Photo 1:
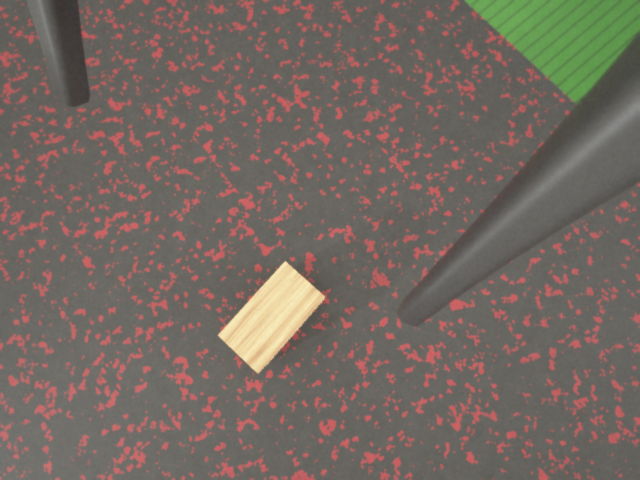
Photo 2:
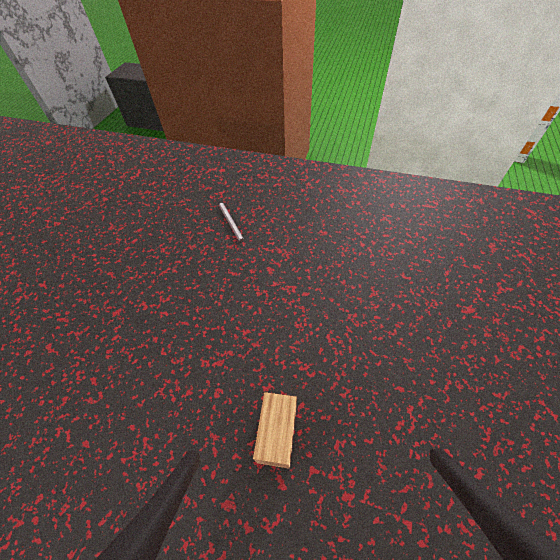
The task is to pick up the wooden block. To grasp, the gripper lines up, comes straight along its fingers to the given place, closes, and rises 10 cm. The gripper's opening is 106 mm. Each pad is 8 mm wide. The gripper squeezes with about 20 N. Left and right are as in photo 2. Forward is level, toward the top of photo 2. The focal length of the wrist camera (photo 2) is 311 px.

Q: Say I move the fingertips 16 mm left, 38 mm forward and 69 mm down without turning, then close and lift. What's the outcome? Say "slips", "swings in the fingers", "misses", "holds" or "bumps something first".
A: holds
